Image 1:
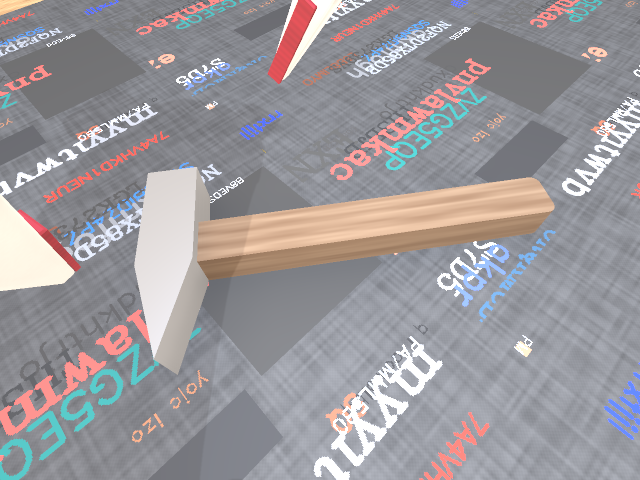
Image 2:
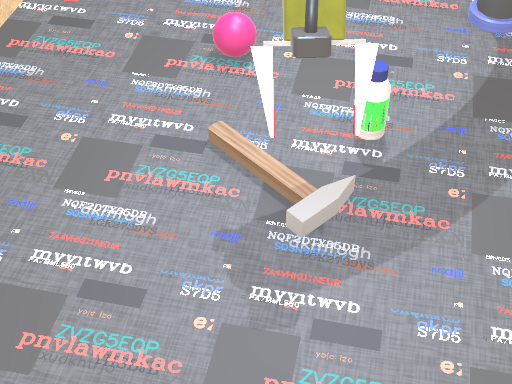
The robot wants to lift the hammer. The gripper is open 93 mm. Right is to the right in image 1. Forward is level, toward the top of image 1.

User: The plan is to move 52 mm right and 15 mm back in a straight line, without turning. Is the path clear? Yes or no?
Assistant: Yes
